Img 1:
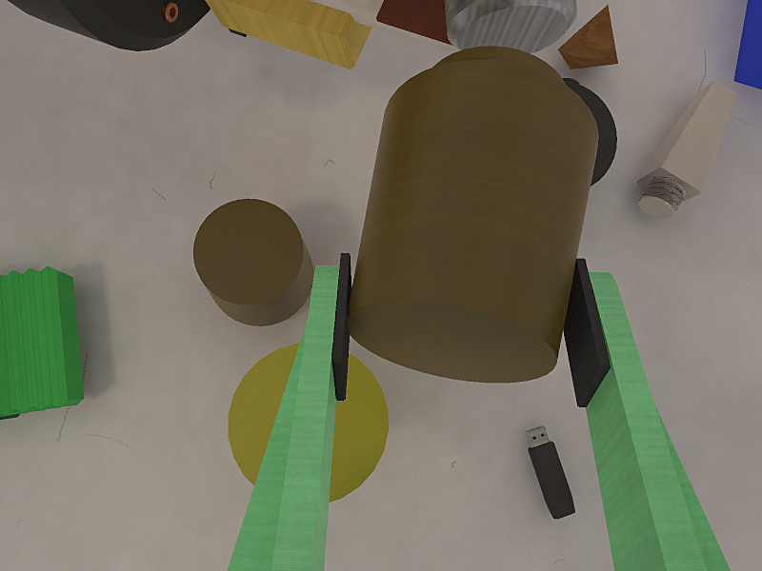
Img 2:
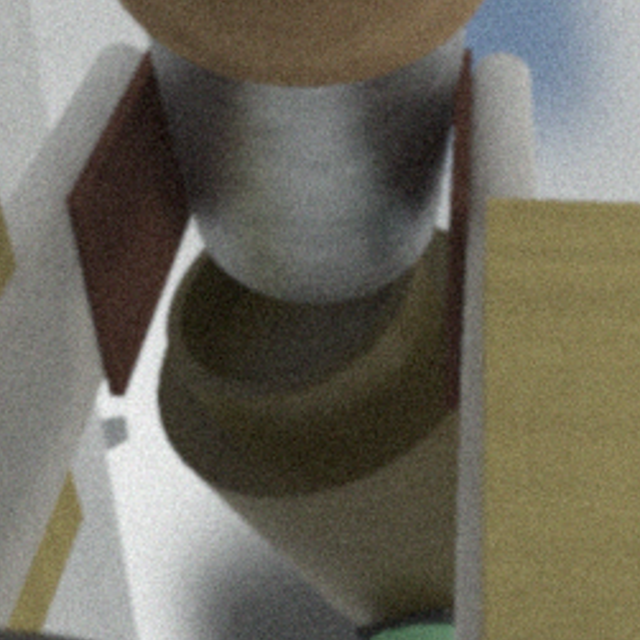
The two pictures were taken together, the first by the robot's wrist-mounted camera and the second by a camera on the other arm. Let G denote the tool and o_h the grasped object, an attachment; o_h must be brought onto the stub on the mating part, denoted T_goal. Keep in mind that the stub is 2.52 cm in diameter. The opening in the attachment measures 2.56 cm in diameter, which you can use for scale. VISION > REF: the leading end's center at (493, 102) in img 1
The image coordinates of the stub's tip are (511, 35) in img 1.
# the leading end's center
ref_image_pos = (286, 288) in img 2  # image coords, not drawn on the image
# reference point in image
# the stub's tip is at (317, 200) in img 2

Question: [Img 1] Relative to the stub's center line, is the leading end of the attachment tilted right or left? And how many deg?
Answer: 11° right
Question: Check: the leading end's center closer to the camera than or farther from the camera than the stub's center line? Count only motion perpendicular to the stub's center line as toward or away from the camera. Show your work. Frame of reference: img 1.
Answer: Img 1: leading end at (493, 102), stub at (511, 35)
Img 2: leading end at (286, 288), stub at (317, 200)
Let g be the gap along the axis, d the offset away from img 1's camera, and s the offset to the right in img 1
s ≈ -4.6 mm
In img 1 it looks 12.0 mm out along the axis: 0.9 g + 0.44 d + 0.01 s = 12.0
In img 2 it looks -3.8 mm across the axis (right is positive): -0.97 d + 0.23 s = -3.8
Solving: g = 12.0 mm, d = 2.8 mm
So: Farther
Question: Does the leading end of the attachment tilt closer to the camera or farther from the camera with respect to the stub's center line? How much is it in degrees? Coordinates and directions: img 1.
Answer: 22° farther
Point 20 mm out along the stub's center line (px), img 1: (519, 133)
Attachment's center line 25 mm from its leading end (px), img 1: (474, 205)
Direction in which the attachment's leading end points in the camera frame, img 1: [0.22, -0.89, 0.40]
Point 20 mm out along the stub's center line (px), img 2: (321, 287)
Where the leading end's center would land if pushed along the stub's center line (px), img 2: (280, 234)
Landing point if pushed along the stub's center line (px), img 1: (488, 45)
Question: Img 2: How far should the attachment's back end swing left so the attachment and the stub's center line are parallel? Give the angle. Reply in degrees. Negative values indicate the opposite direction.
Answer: 18
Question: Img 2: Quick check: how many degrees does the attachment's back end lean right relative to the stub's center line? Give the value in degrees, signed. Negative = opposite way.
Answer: 18
